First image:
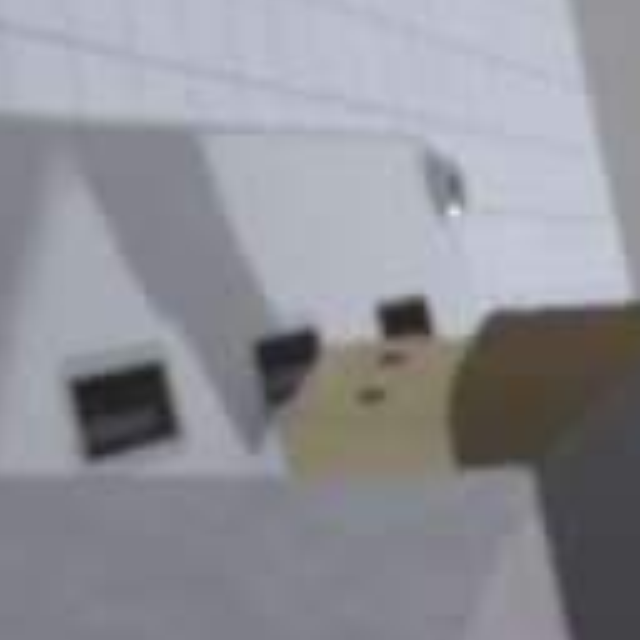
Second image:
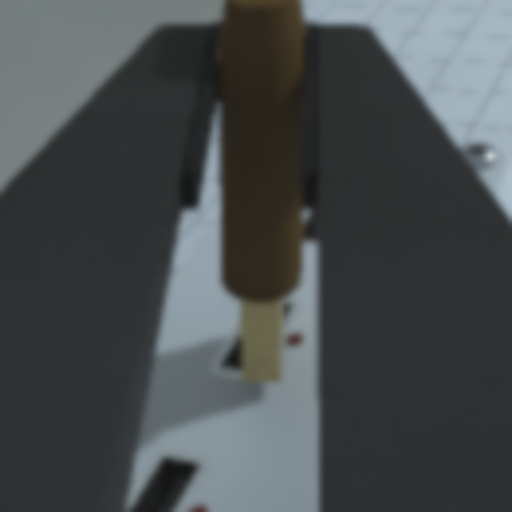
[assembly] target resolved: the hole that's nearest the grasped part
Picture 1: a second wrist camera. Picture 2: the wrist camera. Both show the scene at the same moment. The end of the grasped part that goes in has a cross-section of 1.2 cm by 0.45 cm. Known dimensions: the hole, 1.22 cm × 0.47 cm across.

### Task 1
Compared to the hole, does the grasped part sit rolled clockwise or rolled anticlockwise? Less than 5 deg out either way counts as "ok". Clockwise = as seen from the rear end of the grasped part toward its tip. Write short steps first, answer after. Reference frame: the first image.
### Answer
Across its tip, its midline runs from x=301, y=380 to x=316, y=439
Matched to the hole, that would run from x=306, y=376 to x=312, y=443
So it's rolled about 21° anticlockwise
So: anticlockwise

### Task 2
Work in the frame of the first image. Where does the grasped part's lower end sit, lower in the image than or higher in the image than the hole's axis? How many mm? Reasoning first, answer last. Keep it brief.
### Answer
Tip at x=309, y=410, hole at x=292, y=366
Gap along the axis ≈ 2.1 mm
Pushed straight in, it lands at x=280, y=415
Its miss has a component of 46.3 px toward the bottom of the picture
Scale that way ≈ 14.75 px/mm
Offset = 46.3 / 14.75 = 3.1 mm
So: 3.1 mm lower

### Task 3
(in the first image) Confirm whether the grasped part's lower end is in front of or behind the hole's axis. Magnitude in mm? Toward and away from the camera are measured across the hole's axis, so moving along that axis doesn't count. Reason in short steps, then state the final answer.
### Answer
The first image: tip at x=309, y=410, hole at x=292, y=366
The second image: tip at x=263, y=345, hole at x=257, y=335
Let g be the gap along the axis, d the offset away from the first image's camera, and s the offset downward in the first image
s ≈ 3.1 mm
In the first image it looks 0.5 mm out along the axis: 0.92 g + 0.39 d = 0.5
In the second image it looks 0.5 mm across the axis (right is positive): 0.54 d + 0.84 s = 0.5
Solving: g = 2.2 mm, d = -3.9 mm
So: 3.9 mm in front

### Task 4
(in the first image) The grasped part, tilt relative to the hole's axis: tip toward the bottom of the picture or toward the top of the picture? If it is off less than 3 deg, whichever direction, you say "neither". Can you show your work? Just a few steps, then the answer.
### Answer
Tip at x=309, y=410
10 mm back along its center line: x=450, y=405
If it were straight, that would be at x=445, y=382
The difference has a component of 23.5 px toward the bottom of the picture
At about 15.29 px/mm, that's 23.5 / 15.29 = 1.5 mm
Its rear end leans asin(1.5 / 10) = 9° that way, so its tip points toward the top of the picture
So: up
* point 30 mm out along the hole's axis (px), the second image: x=219, y=114
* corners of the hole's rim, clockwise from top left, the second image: x=260, y=300, x=293, y=304, x=254, y=373, x=218, y=367
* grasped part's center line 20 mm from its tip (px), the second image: x=263, y=198
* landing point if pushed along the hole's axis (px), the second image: x=266, y=361

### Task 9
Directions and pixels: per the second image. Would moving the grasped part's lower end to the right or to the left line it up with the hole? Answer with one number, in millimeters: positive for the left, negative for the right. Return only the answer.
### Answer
0.5
